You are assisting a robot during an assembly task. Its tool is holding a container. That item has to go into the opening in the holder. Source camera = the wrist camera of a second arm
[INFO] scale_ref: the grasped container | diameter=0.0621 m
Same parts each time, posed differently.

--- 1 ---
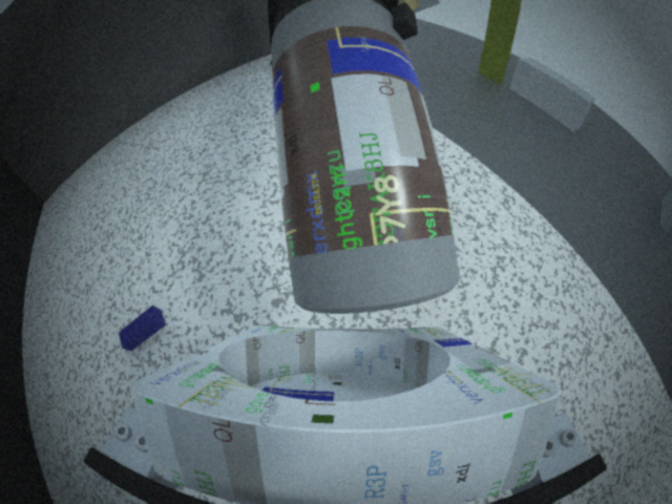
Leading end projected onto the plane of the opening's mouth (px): (376, 335)
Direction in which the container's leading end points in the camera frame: [0.14, 0.99, -0.02]

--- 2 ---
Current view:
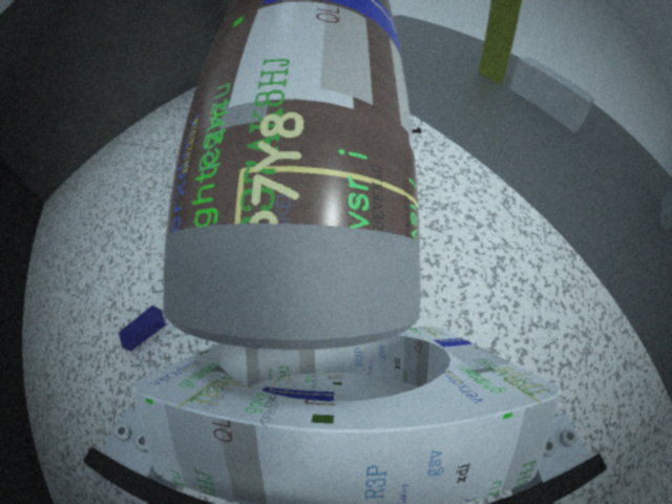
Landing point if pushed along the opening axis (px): (292, 362)
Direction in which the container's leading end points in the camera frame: [-0.01, 0.99, -0.11]

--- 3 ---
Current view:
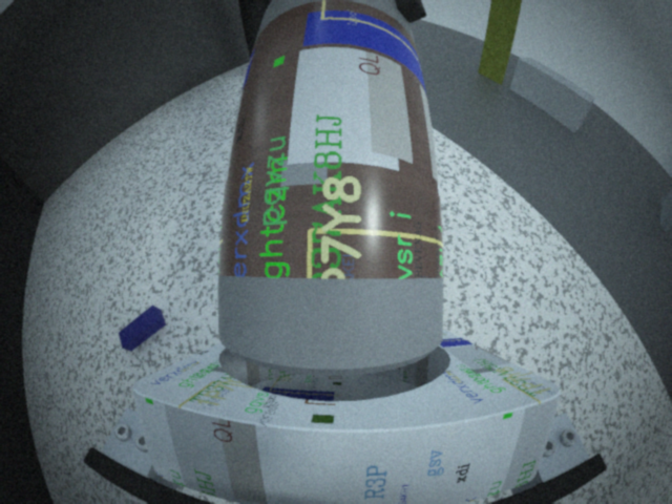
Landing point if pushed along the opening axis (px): (330, 353)
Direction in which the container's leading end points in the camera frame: [-0.01, 0.99, -0.11]

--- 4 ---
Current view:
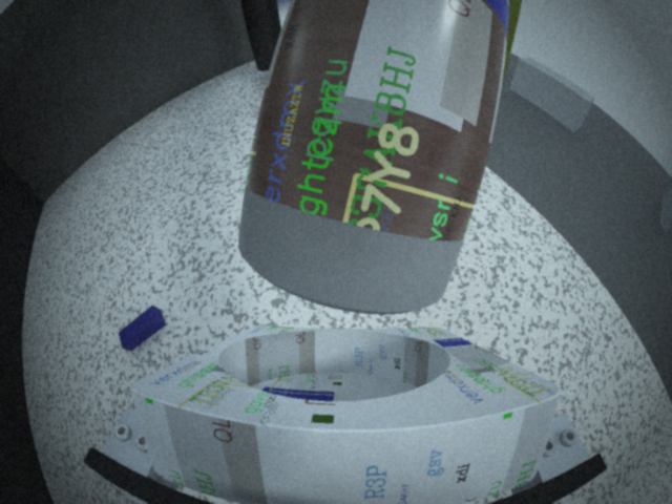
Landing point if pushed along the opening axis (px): (342, 350)
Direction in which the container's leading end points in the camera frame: [-0.22, 0.93, 0.31]

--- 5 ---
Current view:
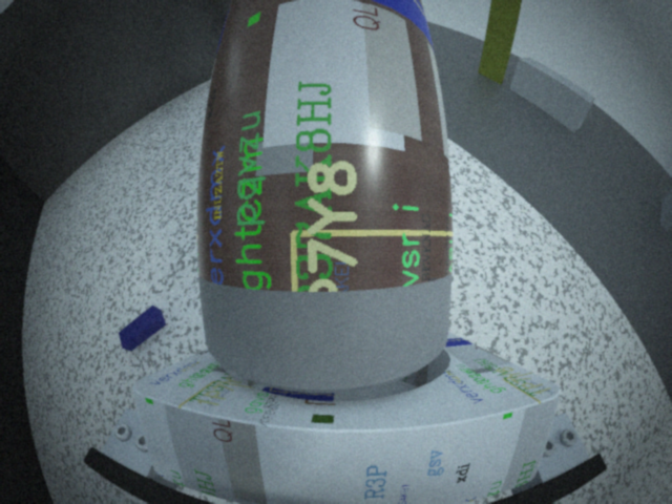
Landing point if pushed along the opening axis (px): (326, 358)
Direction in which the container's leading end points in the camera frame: [0.01, 1.00, 0.04]

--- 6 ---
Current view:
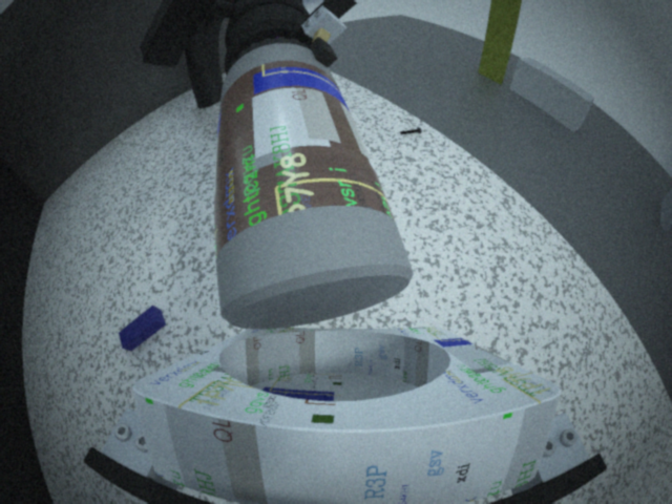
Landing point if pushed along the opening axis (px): (320, 345)
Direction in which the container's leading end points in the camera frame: [0.24, 0.90, -0.37]

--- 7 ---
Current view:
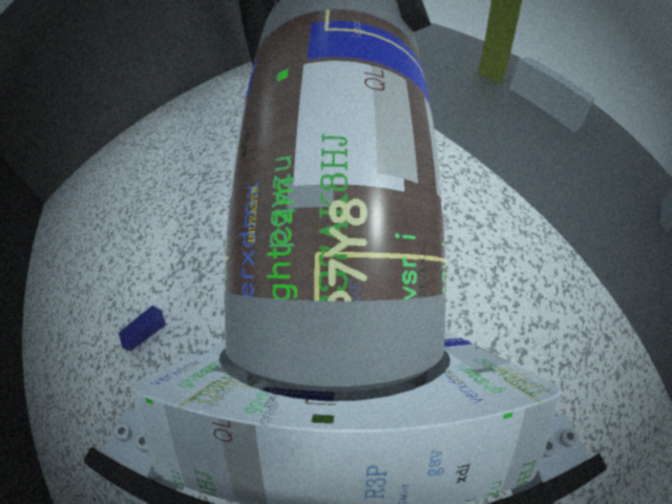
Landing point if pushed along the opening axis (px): (334, 352)
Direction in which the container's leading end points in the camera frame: [-0.01, 0.99, -0.11]
